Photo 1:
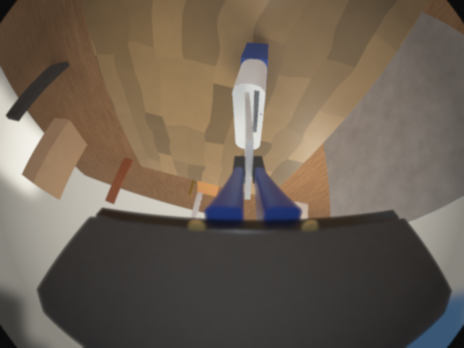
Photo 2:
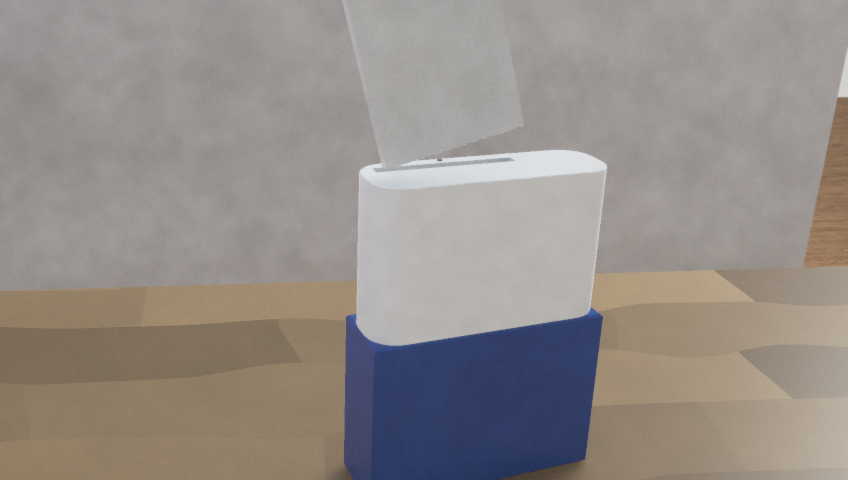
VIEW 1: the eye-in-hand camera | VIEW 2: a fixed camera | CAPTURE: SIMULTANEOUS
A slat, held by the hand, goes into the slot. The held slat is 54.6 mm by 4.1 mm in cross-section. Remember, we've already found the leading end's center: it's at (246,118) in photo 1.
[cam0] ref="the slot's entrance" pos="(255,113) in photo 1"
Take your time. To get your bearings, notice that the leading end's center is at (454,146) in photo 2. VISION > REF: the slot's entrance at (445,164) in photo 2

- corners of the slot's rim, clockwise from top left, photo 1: (254,90), (259,90), (256,132), (252,132)
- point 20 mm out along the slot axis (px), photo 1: (253,127)
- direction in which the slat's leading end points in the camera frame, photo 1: [0.05, -0.74, 0.67]
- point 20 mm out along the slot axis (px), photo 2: (448,110)
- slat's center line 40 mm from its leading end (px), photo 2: (430,34)
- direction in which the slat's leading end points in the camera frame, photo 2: [0.21, 0.92, 0.32]
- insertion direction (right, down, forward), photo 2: [-0.04, 0.93, 0.36]
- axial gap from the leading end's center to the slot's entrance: 9 mm
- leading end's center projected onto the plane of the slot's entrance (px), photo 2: (453,170)
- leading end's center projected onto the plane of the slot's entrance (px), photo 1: (247,112)

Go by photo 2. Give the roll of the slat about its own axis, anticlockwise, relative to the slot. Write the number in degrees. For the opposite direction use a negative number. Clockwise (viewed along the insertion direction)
+1

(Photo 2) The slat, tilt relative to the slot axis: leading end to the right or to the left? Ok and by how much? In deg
right, 15°

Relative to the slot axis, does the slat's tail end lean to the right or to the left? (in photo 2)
left

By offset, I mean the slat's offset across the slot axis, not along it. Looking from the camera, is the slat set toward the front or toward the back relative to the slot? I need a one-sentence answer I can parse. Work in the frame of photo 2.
It is set toward the front.

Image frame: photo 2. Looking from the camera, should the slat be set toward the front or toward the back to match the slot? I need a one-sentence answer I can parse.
It should be set toward the back.

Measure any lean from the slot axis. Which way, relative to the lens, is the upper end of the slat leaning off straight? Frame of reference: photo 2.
Away from the lens

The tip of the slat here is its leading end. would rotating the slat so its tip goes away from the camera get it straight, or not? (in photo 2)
yes

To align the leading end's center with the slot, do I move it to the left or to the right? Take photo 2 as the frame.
left
